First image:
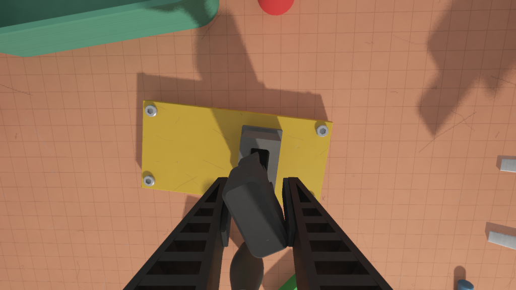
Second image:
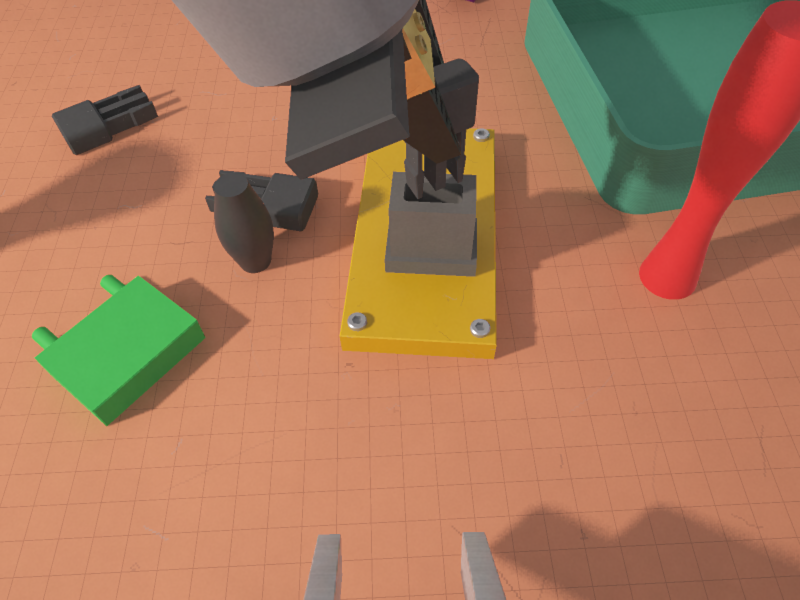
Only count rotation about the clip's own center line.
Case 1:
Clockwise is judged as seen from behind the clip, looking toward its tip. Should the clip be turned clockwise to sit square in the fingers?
Yes
